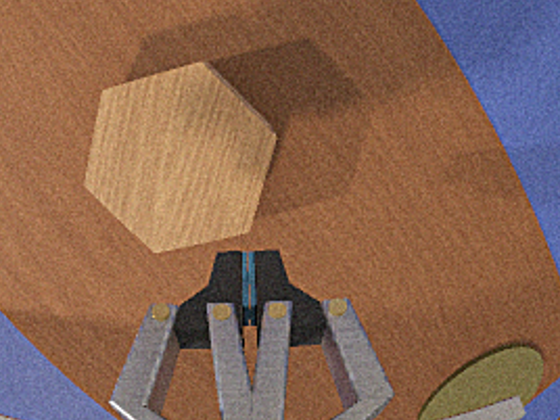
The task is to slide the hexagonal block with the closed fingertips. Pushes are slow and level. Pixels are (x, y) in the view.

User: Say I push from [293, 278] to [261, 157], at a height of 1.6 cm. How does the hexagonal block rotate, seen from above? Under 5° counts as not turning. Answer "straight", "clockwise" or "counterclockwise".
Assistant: counterclockwise
